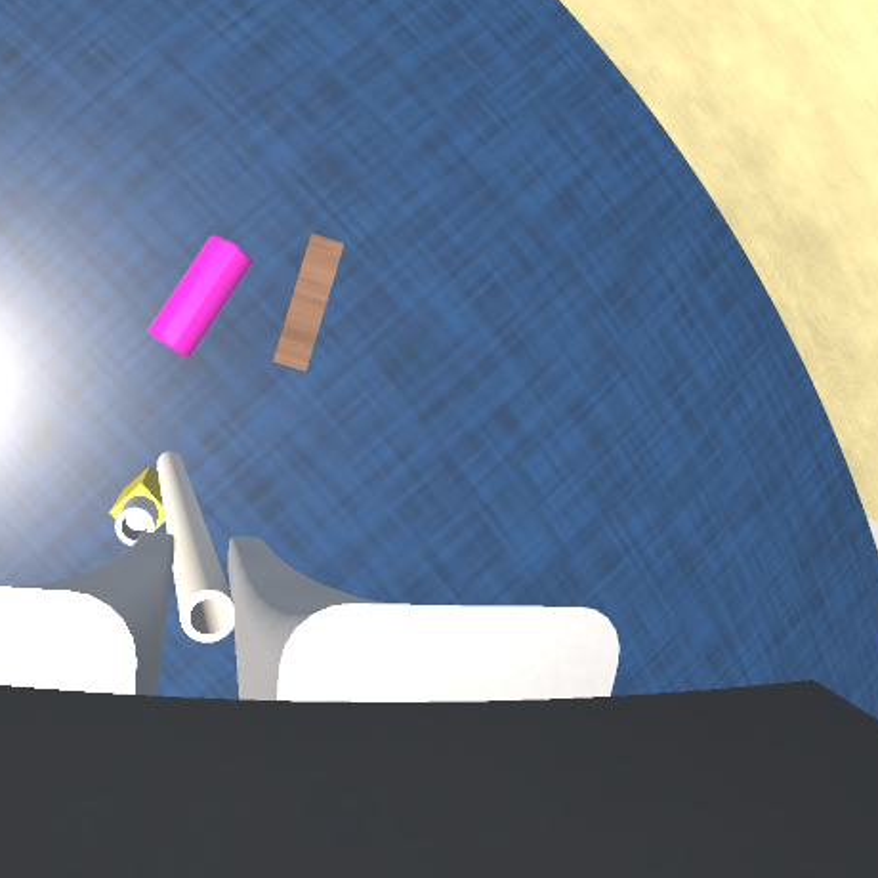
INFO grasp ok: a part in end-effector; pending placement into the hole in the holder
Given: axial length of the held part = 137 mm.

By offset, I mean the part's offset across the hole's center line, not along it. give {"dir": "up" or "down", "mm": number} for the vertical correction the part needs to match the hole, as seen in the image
{"dir": "down", "mm": 24}
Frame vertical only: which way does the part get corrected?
Toward the bottom
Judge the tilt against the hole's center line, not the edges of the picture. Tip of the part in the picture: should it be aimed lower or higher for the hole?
lower
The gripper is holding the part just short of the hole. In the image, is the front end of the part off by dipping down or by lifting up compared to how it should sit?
up
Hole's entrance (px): (134, 527)
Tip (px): (169, 464)
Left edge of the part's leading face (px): (157, 464)
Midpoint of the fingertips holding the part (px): (201, 552)
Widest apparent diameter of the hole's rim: 27 px
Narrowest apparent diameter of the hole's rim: 26 px
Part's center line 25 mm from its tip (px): (173, 478)
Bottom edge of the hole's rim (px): (134, 540)
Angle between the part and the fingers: 5°
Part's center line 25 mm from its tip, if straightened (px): (166, 475)
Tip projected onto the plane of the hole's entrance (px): (171, 459)
